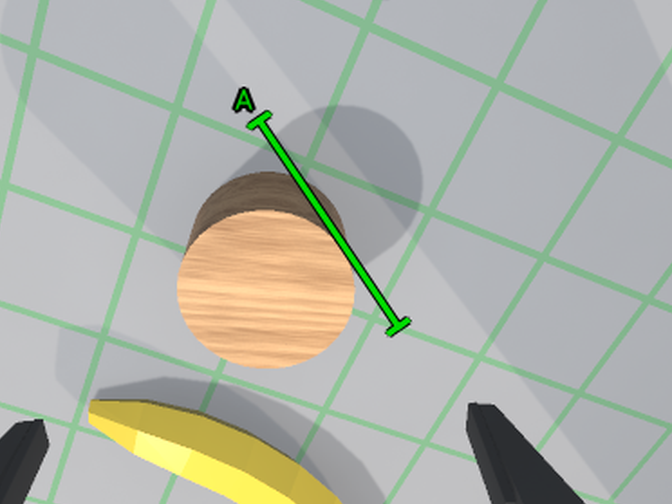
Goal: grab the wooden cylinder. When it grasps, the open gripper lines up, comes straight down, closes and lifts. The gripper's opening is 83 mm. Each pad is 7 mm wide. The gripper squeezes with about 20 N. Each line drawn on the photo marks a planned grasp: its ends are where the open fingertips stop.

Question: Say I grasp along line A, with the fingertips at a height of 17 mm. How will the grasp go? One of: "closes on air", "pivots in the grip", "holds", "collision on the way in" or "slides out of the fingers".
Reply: slides out of the fingers
